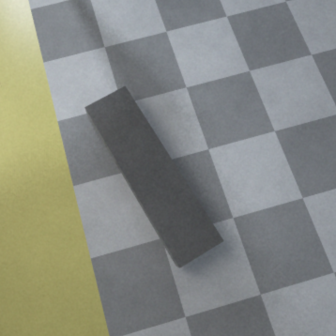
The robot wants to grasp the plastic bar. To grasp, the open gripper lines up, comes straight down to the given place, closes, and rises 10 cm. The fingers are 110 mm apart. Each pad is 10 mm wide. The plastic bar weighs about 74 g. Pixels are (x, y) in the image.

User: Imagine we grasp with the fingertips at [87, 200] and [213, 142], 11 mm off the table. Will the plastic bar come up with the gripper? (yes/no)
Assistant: yes
